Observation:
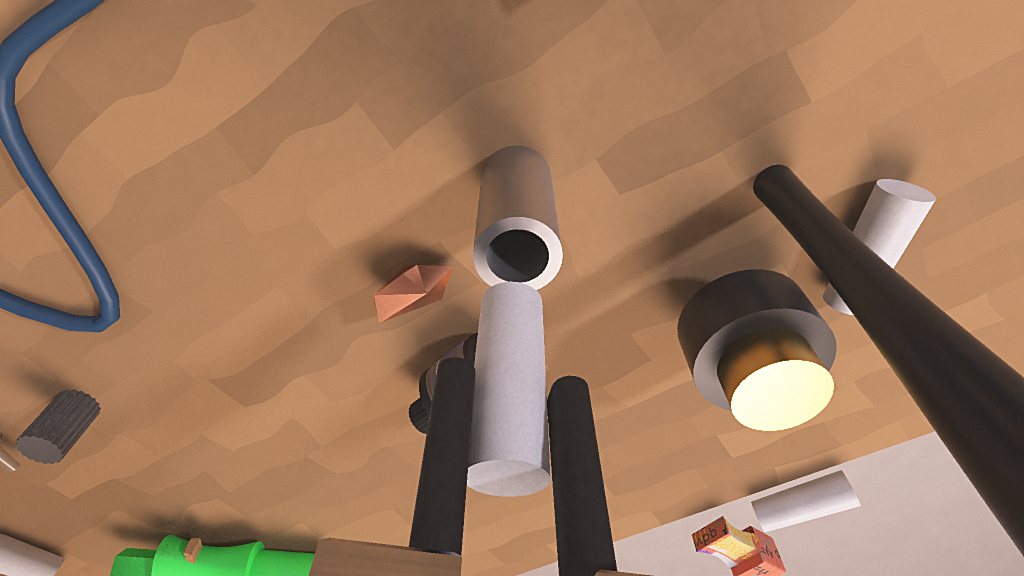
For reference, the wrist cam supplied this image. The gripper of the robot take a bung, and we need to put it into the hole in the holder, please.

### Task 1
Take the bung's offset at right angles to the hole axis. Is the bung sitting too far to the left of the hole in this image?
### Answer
Yes

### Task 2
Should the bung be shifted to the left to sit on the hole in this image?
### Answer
No

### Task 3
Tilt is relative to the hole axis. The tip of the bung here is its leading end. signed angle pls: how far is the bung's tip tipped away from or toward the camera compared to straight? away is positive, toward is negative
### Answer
-13.2°

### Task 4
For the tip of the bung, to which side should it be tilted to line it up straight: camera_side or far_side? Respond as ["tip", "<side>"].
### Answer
["tip", "far_side"]

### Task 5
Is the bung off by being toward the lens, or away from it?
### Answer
Away from the lens, 4.9 mm.

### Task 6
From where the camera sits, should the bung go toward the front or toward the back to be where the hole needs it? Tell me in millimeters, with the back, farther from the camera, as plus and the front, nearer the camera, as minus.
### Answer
-4.9 mm
